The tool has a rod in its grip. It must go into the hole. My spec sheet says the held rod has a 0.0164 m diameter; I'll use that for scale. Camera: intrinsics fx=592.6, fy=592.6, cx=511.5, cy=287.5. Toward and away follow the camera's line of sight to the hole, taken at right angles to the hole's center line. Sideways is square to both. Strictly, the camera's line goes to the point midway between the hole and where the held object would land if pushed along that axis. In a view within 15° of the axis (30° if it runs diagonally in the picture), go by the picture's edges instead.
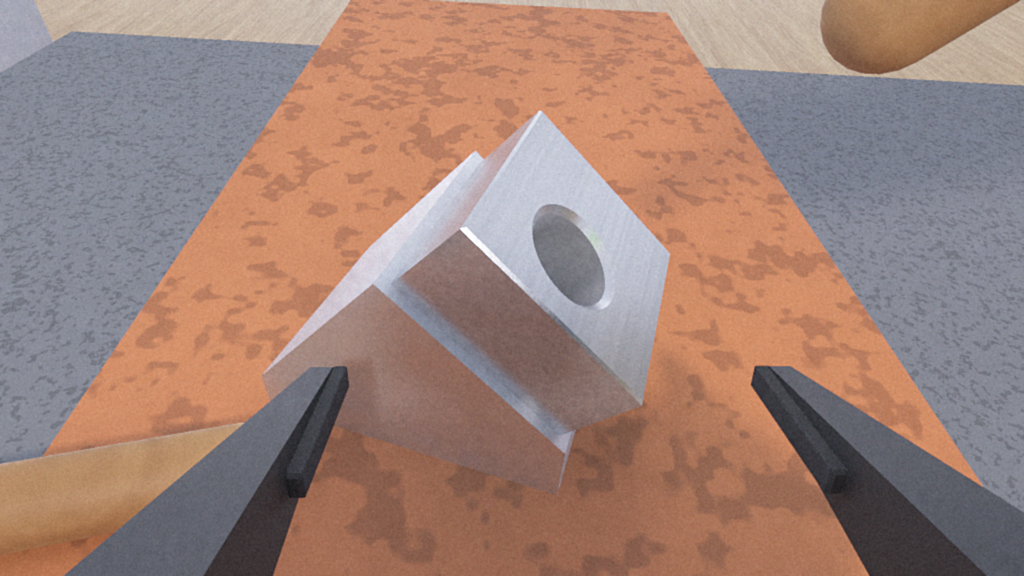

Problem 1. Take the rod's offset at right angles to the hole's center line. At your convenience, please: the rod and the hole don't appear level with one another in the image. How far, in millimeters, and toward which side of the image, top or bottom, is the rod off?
Toward the top, 6 mm
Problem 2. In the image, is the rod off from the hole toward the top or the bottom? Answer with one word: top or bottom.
top
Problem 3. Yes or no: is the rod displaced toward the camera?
No
